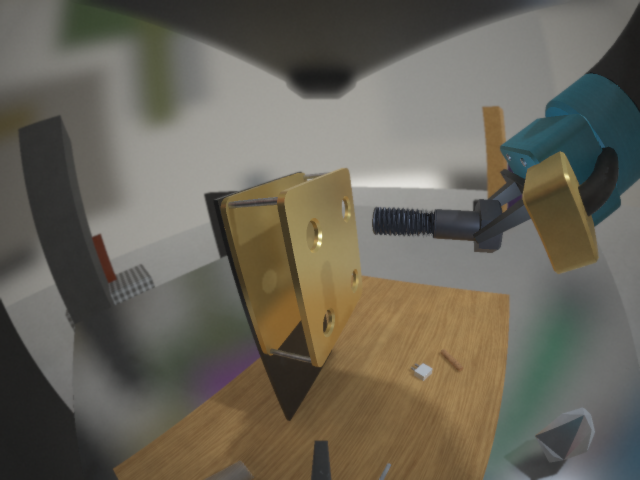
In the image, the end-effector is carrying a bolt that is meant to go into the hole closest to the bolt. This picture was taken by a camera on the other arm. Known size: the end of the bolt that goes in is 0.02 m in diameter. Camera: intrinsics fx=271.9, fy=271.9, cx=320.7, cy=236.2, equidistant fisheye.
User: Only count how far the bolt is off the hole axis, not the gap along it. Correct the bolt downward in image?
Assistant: Yes
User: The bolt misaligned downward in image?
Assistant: No
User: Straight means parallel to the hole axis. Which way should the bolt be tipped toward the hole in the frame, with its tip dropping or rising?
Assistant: dropping
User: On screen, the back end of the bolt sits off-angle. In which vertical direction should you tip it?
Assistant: Up
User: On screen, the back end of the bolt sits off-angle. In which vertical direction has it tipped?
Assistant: Down
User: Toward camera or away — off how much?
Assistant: 7.7 mm away from the camera.
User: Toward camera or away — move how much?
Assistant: 7.7 mm toward the camera.
